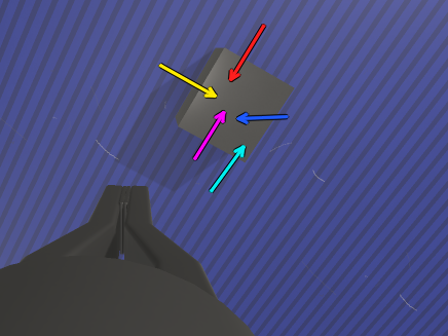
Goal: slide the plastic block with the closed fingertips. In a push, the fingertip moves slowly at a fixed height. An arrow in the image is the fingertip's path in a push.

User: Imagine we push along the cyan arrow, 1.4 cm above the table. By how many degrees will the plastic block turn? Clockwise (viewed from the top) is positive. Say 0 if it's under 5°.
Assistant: -22
